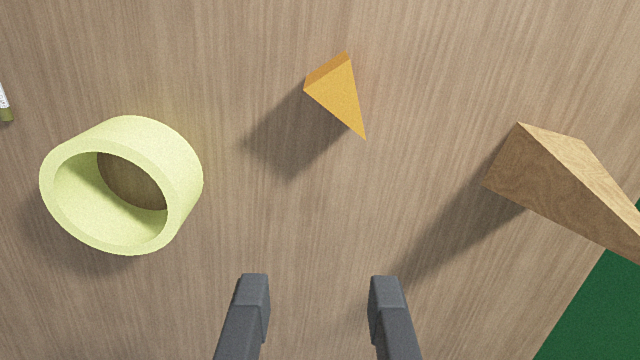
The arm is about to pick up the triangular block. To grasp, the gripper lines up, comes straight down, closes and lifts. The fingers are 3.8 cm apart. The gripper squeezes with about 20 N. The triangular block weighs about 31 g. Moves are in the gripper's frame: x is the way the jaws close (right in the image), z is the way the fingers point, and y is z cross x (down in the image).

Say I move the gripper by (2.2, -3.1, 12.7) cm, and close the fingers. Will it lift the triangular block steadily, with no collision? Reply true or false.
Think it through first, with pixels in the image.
Open fingertips: (326, 116) and (382, 117)
Their height above the table: 2.1 cm
Way in: clear.
The fingers overlap it by 2.3 cm from their tips.
Width at the pads: 2.0 cm
Once gripped, the pads press on it about 20° from head-on.
Weight: about 31 g
Center of mass: (338, 89), 2.0 cm horizontally from the middle of where it's gripped
The pads can hold that.
Answer: true
